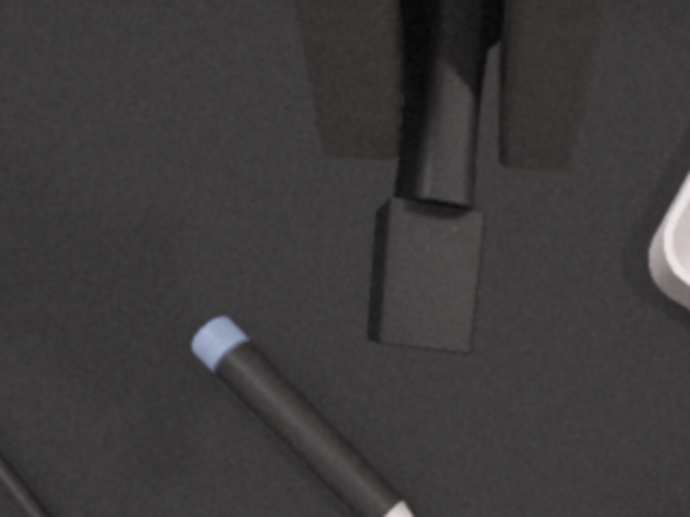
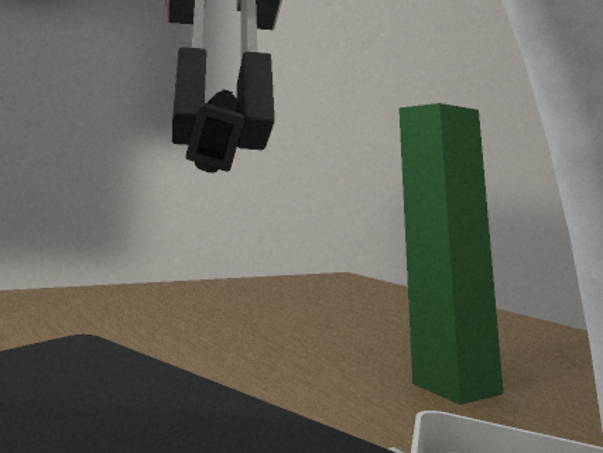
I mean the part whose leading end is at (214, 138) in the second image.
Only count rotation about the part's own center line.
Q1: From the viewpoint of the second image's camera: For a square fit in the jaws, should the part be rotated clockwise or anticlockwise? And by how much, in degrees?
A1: 12° anticlockwise
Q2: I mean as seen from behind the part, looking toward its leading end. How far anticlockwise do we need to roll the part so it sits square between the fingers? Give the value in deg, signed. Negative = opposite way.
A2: -12
